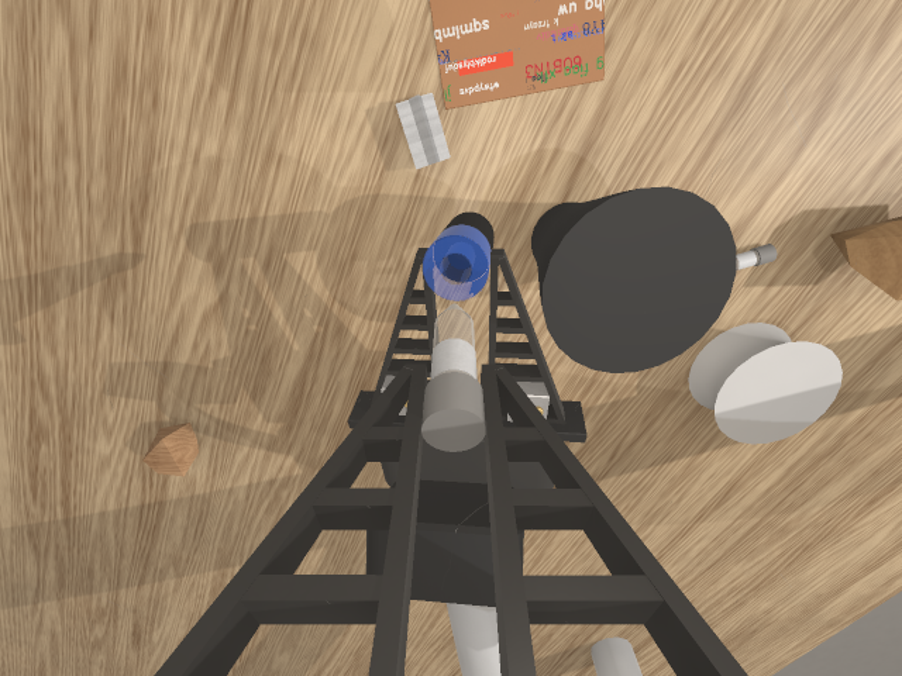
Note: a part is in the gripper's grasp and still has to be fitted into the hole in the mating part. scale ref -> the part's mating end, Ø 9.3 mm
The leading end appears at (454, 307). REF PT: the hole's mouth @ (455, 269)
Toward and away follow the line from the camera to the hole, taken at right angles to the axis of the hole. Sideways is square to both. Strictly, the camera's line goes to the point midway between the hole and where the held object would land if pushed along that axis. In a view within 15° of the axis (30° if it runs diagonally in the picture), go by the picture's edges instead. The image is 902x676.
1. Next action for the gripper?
Tilt the part's tail end 10° to the left and 7° toward the viewer, pivoting on its leading end. Shift the part 3.7 mm to the left and 1.6 mm toward the viewer. Then push it straight in.
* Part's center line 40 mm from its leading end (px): (453, 426)
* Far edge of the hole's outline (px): (449, 283)
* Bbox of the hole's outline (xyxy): [439, 254, 470, 284]
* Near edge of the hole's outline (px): (460, 255)
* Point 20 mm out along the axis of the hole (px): (446, 290)
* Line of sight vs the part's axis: 31°
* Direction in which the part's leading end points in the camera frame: [0.00, -0.61, 0.79]
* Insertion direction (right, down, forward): [0.12, -0.45, 0.88]
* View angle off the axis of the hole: 17°
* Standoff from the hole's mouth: 25.3 mm
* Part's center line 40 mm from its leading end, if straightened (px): (424, 392)
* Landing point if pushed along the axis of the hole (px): (464, 279)
